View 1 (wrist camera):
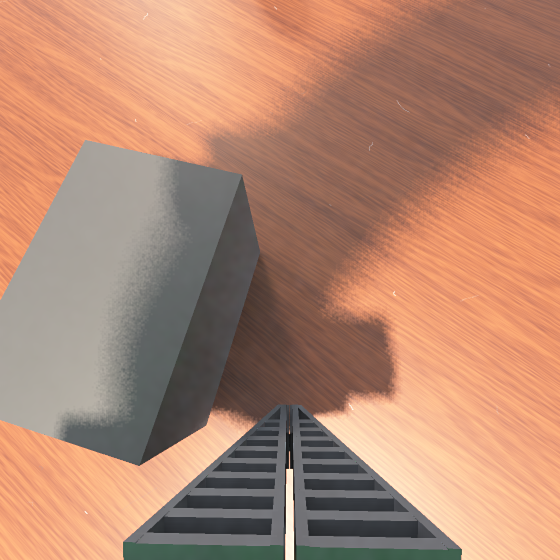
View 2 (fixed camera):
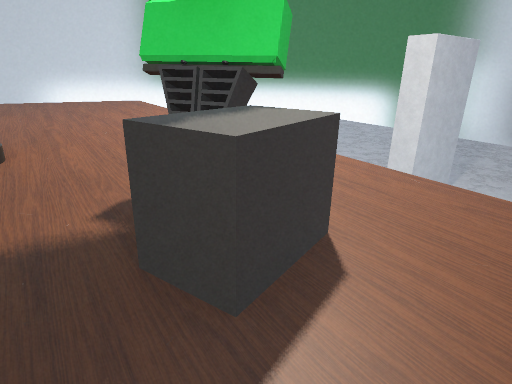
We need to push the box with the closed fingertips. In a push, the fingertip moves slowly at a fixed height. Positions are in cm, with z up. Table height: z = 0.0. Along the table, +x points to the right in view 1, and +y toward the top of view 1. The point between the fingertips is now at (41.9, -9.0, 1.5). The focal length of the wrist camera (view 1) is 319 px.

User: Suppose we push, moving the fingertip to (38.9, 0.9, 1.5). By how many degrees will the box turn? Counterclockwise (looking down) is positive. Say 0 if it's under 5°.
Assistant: 11

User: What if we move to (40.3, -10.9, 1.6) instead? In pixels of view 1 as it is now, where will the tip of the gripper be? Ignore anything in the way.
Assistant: (253, 464)
